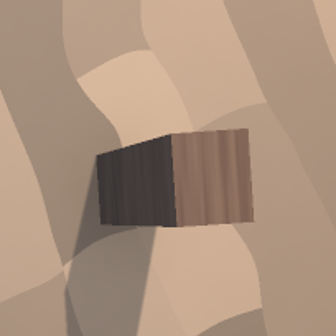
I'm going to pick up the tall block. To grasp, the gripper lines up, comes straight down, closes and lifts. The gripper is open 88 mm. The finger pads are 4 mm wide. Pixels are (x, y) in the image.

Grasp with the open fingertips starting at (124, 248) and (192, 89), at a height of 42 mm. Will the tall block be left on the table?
No.
